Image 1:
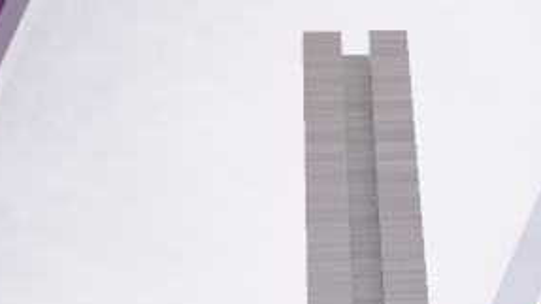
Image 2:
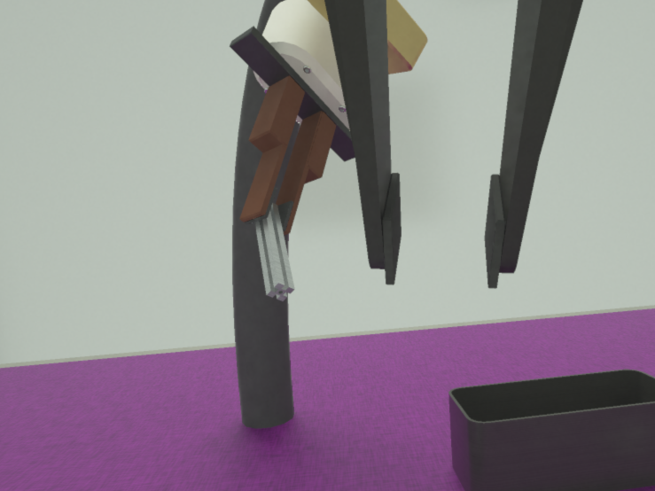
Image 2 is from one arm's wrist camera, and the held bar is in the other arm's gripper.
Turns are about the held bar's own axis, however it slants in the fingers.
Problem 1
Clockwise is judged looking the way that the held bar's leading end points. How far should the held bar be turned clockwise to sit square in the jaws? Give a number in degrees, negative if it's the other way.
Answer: -9
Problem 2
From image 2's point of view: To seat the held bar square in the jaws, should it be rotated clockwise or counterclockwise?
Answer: Clockwise
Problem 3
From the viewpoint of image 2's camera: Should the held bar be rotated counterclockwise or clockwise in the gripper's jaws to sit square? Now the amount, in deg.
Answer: 9° clockwise
